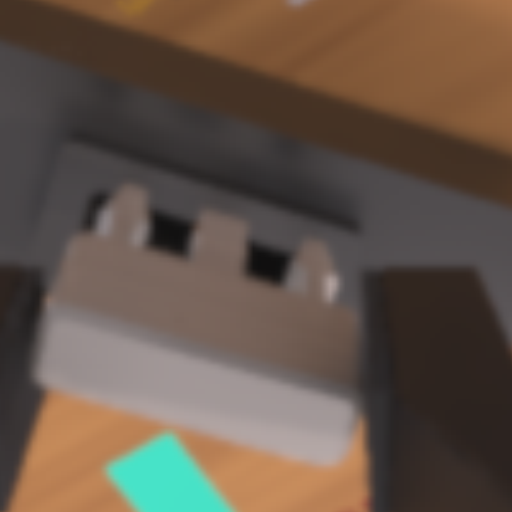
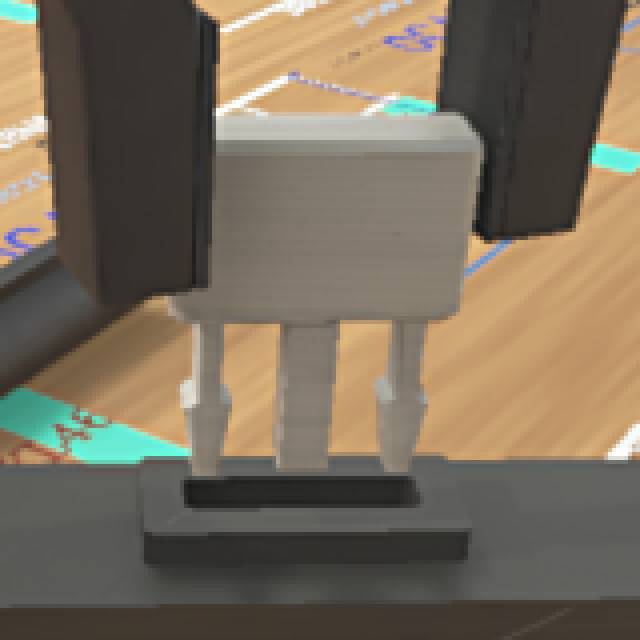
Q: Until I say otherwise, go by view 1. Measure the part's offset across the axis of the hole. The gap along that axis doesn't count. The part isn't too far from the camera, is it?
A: No, it isn't.
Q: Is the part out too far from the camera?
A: No
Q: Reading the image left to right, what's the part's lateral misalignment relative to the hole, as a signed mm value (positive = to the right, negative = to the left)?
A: +2.5 mm
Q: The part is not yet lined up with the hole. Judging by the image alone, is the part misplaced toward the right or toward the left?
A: Toward the right
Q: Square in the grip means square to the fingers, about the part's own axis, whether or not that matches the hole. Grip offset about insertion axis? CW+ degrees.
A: +17.6°
